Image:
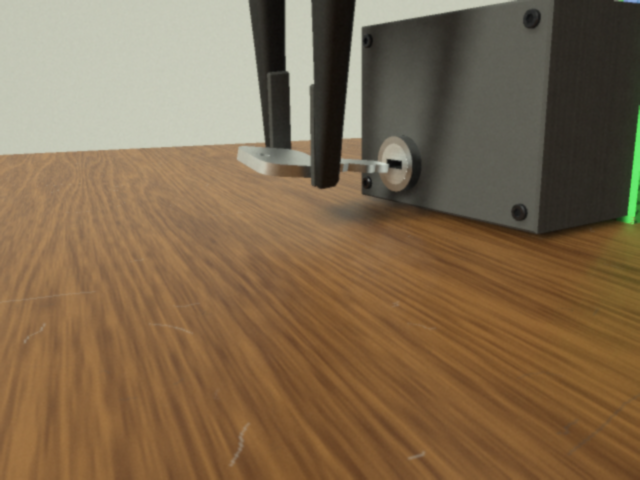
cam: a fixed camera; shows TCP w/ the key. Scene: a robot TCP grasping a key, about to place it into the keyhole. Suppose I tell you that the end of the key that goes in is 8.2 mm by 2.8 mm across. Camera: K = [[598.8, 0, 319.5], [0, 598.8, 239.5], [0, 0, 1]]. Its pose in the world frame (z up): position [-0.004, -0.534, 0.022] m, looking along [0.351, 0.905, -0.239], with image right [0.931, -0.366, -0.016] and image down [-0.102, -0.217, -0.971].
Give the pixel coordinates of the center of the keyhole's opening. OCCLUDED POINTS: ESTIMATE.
(394, 164)
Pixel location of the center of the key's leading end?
(386, 167)
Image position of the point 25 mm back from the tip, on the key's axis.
(327, 164)
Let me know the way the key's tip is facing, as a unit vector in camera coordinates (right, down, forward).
[0.84, -0.02, 0.54]
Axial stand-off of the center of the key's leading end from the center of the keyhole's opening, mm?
1.2 mm
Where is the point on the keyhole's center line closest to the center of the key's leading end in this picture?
(391, 164)
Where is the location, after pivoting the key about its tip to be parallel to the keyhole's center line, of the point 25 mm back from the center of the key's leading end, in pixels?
(326, 173)
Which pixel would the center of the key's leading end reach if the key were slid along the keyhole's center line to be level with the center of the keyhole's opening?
(388, 167)
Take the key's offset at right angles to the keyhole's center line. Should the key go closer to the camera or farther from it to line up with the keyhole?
Closer
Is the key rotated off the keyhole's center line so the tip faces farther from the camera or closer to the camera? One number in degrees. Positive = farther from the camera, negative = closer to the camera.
1
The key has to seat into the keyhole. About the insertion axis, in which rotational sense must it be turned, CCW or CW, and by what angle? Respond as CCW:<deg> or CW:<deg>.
CCW:9
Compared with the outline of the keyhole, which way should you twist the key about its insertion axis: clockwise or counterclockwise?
Twist it counterclockwise.
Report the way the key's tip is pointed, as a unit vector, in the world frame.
[0.98, 0.19, -0.12]
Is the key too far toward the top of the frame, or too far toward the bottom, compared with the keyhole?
Too far toward the bottom
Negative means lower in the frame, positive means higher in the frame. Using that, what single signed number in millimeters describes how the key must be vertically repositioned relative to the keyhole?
+1.0 mm
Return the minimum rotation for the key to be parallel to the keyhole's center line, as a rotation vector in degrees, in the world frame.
[1, -7, 0]
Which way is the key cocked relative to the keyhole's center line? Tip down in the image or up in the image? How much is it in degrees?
7° down
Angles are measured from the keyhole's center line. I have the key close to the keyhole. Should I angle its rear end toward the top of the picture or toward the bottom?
Bottom
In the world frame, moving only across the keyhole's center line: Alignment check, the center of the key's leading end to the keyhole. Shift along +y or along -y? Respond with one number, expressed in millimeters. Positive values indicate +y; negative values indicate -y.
-3.0
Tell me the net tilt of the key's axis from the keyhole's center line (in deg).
7
